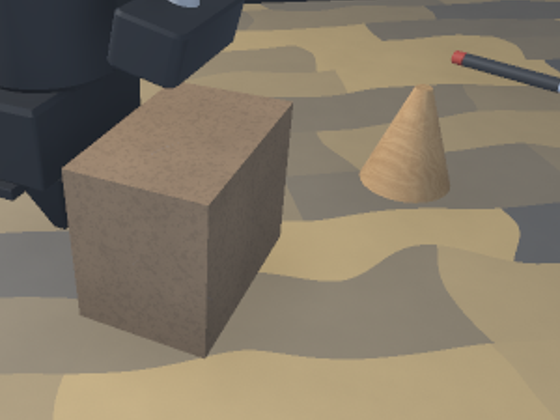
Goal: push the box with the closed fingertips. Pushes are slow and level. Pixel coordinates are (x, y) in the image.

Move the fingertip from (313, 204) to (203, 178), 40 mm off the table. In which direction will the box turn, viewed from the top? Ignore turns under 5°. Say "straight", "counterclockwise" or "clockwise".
counterclockwise
